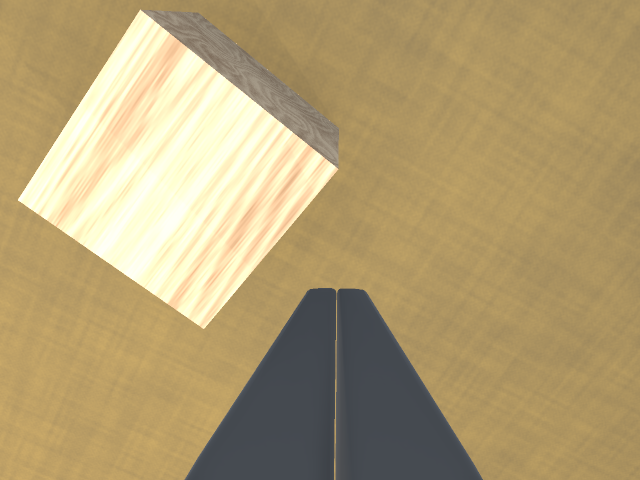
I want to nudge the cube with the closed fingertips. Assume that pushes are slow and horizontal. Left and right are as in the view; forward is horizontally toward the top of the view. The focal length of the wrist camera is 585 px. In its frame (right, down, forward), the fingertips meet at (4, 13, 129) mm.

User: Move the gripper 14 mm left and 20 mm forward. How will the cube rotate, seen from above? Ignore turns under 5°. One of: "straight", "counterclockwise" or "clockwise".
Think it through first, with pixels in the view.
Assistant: The push goes from (336, 297) to (268, 208).
In the view, it goes mostly up.
The center of mass is at (200, 159). Projected to the push's height, it's at (182, 178).
The push's line passes right of the center of mass.
Pushing up, right of the center of mass, turns it counterclockwise.
Answer: counterclockwise

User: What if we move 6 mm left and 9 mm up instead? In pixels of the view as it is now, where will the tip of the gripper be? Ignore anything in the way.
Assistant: (306, 315)

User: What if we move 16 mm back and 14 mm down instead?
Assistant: (336, 329)

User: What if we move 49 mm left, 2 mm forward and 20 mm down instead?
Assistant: (145, 252)
